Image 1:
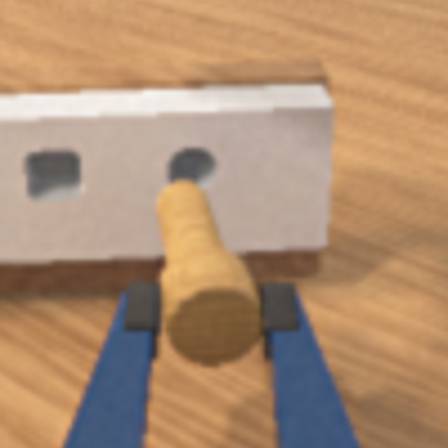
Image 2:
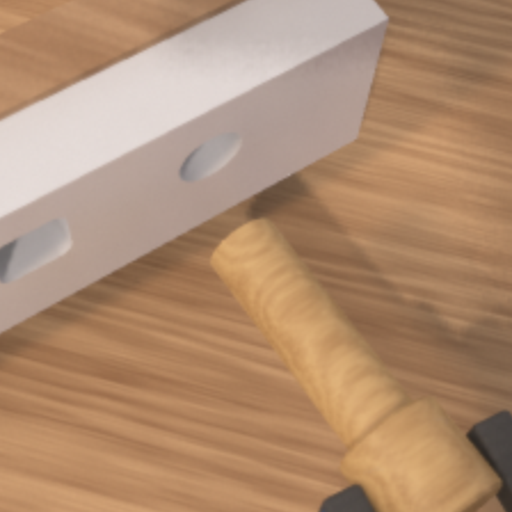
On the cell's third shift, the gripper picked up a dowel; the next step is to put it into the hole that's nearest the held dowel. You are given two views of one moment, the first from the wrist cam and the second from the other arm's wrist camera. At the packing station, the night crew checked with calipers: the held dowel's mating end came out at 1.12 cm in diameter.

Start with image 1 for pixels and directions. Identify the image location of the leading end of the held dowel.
(182, 205)
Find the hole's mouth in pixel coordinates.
(192, 170)
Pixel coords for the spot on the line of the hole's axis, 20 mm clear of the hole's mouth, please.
(201, 212)
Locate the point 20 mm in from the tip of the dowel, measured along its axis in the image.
(193, 248)
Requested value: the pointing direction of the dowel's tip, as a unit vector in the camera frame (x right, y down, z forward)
[-0.15, -0.31, 0.94]
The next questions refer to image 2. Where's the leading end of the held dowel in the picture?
(241, 243)
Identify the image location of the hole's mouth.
(210, 157)
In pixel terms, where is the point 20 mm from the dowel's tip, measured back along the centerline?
(320, 346)
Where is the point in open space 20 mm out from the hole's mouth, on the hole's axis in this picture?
(281, 257)
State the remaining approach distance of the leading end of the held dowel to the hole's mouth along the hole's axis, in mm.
14.6 mm
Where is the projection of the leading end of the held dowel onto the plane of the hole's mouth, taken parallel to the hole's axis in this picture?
(191, 171)
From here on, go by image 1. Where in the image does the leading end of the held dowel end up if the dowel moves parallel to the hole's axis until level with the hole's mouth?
(176, 175)
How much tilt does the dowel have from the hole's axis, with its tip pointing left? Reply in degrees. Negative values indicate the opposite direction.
2
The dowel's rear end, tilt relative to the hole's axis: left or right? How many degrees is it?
2° right
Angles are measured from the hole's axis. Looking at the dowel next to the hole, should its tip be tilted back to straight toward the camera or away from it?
Its tip should be tilted back toward the camera.
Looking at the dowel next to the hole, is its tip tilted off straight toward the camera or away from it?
Its tip is tilted off away from the camera.
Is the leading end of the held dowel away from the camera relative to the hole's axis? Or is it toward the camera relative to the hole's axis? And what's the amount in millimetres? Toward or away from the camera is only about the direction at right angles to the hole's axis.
0.5 mm away
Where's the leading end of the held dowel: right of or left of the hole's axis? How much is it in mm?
3.7 mm left
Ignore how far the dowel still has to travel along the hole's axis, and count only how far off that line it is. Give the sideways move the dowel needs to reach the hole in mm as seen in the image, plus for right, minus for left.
+3.7 mm
